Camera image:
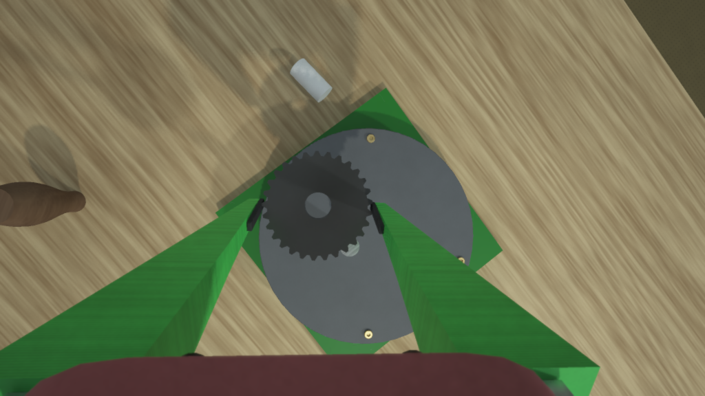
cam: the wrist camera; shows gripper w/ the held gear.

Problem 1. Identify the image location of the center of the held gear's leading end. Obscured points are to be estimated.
(318, 205)

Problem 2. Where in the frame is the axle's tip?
(349, 246)

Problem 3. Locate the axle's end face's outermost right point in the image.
(359, 246)

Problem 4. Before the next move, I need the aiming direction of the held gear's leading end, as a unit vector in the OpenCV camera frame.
[-0.09, -0.01, 1.00]

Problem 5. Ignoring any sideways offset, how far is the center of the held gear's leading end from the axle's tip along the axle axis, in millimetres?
Hard to tell when looking along the axis: roughly 0 to 13 mm. A side view would help.

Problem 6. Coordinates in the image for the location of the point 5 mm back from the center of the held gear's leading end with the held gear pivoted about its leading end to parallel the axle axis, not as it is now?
(318, 205)

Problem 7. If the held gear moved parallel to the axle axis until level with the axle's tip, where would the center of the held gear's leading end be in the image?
(318, 204)

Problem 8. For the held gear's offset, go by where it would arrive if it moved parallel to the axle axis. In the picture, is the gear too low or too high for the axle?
It's too high in the picture.

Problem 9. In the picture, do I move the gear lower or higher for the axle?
Move it lower in the picture.

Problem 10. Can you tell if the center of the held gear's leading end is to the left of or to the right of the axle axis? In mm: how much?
Left, 17.5 mm

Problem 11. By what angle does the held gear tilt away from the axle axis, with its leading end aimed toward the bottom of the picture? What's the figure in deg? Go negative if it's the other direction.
0.1
